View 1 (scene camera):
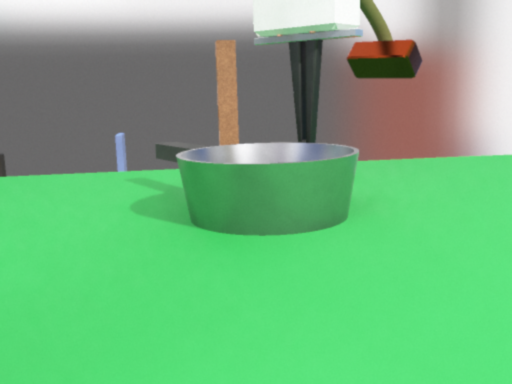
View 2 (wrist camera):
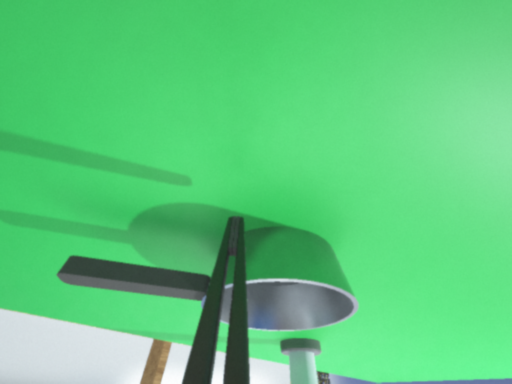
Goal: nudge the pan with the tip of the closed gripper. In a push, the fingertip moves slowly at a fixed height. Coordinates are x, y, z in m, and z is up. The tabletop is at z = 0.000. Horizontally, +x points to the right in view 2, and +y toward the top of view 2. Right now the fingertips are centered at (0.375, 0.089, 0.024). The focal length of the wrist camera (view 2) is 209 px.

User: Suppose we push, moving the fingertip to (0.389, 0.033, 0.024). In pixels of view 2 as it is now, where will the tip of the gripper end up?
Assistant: (258, 263)

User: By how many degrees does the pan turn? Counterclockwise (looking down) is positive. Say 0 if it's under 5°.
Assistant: 0
